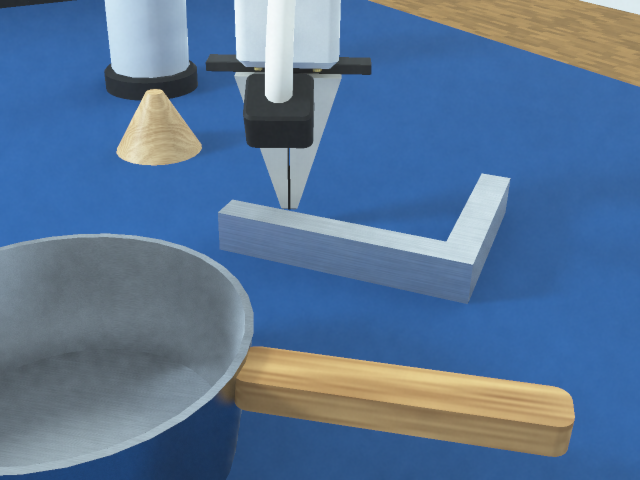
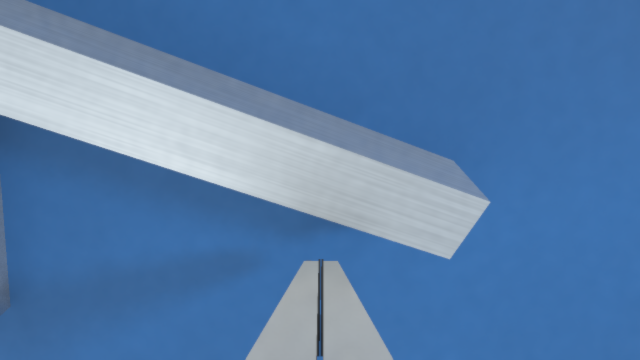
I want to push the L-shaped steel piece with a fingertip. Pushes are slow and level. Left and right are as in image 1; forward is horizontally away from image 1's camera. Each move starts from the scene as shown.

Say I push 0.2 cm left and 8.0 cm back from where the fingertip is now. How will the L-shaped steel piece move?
It slides, and turns counterclockwise by about 30° (seen from above).

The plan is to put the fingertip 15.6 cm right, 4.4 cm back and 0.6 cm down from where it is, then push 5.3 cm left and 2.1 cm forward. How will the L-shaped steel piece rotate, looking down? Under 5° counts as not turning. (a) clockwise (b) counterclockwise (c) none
b

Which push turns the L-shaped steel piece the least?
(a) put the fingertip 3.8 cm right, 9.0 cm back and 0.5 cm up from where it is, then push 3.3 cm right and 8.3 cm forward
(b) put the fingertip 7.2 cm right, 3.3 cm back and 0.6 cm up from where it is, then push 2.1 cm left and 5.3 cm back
(b)

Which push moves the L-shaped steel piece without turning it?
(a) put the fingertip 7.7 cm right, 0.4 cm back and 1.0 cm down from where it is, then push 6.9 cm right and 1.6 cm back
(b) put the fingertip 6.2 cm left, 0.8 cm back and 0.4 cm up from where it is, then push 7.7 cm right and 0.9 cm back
(b)

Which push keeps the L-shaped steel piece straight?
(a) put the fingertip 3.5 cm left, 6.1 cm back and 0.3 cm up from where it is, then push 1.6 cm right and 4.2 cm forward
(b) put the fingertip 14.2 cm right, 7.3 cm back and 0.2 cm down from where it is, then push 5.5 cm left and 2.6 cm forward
(b)

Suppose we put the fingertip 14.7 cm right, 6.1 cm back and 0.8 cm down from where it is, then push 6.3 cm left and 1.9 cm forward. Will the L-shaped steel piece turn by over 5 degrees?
No

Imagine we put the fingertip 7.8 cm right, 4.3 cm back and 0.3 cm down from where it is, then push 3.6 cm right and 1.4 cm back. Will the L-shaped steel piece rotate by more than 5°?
No

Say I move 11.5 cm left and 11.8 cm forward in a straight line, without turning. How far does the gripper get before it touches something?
About 14.4 cm

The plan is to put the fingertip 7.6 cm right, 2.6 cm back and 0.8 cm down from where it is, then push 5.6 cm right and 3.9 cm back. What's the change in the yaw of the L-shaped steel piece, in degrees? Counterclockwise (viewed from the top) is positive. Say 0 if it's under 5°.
-9

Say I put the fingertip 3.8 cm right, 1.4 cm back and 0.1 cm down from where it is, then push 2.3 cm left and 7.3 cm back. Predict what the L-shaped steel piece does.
It slides, and turns counterclockwise by about 30° (seen from above).
